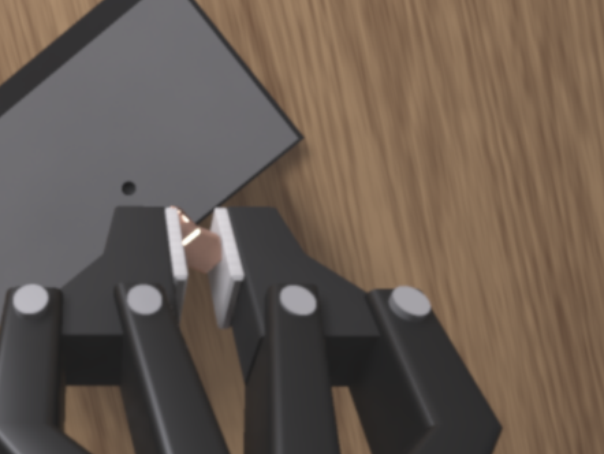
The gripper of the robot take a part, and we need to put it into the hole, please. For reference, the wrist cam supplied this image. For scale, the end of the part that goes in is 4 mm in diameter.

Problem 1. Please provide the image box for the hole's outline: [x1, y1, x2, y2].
[121, 181, 136, 195]
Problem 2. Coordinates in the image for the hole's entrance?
(128, 188)
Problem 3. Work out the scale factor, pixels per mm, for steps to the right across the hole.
3.4
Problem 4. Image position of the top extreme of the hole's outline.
(128, 181)
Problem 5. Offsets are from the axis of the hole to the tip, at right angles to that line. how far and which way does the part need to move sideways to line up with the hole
7.3 mm left
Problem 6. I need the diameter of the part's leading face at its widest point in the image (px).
19
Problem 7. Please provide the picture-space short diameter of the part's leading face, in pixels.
18
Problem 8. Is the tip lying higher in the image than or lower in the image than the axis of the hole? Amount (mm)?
0.4 mm higher
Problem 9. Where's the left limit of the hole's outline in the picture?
(121, 188)
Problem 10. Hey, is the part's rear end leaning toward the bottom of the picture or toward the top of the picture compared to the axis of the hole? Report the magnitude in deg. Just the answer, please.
0°
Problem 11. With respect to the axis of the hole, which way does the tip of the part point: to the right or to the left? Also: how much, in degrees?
1° right
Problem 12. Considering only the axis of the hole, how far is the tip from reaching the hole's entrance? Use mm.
Hard to tell when looking along the axis: probably 33 to 49 mm. A side view would settle it.
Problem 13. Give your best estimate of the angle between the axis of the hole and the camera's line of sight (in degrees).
9
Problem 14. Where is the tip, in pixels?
(175, 215)
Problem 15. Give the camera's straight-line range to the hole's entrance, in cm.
15.5 cm
